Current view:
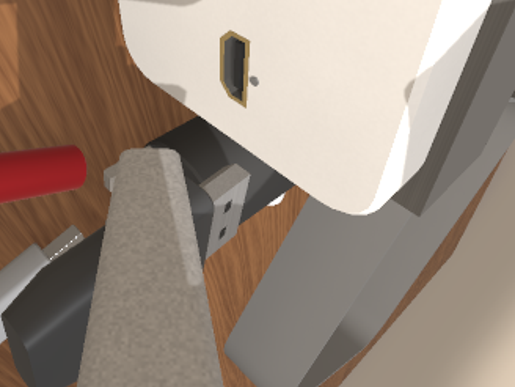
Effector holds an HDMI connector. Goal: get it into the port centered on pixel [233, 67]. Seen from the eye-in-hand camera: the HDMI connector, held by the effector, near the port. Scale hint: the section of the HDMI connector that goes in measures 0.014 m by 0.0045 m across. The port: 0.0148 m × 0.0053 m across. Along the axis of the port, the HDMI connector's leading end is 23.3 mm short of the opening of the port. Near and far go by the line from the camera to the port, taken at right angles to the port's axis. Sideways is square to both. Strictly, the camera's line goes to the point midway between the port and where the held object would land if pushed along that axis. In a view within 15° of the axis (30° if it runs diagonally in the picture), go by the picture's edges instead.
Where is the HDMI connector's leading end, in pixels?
[232, 196]
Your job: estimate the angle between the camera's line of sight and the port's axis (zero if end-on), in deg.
56°
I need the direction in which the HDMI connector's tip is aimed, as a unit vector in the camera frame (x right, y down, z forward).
[0.75, -0.43, 0.51]
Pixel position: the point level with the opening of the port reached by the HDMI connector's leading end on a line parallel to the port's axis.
[329, 118]
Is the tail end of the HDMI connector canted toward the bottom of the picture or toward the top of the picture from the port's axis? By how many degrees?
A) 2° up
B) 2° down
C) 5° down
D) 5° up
A
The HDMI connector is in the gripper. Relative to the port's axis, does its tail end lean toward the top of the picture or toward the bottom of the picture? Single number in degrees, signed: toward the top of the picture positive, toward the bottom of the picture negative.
2
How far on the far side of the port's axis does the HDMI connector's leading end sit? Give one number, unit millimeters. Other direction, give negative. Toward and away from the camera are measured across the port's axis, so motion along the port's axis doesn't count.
-13.2
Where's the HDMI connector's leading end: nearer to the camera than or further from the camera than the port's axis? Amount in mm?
nearer, 13.2 mm
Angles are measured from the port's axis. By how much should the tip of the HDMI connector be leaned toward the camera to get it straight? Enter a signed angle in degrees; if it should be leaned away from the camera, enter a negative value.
8°
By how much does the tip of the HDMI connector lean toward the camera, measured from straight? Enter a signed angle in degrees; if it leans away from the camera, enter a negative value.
-8°
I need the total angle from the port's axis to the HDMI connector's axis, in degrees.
8°
